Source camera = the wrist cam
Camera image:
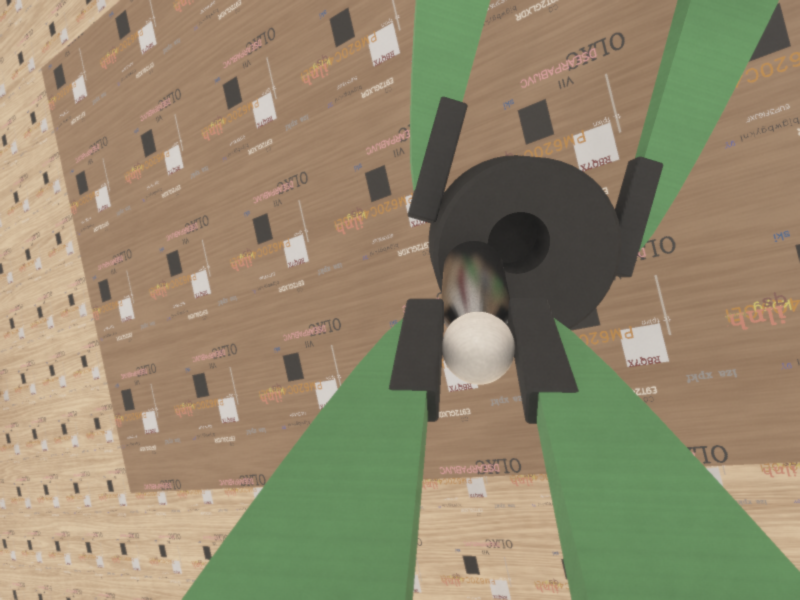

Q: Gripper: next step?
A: Swing the held pawn's tail end 6.1° right and 9.0° toward the top of the picture, pivoting on its leading end. Shift the held pawn 15.1 mm right and 6.6 mm toward the top of the picture. Then slide it straight in.
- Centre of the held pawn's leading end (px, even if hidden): (473, 268)
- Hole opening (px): (518, 243)
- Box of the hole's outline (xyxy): [487, 212, 550, 273]
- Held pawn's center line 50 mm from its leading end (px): (478, 351)
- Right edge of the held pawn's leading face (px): (501, 269)
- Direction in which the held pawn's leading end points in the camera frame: [0.10, -0.43, 0.90]
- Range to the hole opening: 17.4 cm
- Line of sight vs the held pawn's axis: 21.9°
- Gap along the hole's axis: 6.4 mm
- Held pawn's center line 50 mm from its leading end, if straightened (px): (504, 319)
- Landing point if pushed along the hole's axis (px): (470, 263)
